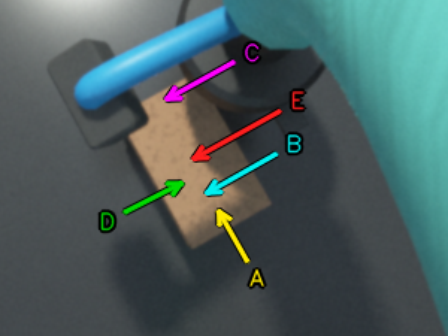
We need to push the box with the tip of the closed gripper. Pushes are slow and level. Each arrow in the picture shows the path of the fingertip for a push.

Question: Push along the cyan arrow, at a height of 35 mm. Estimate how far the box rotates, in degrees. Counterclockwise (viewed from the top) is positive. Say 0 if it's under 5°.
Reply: -27
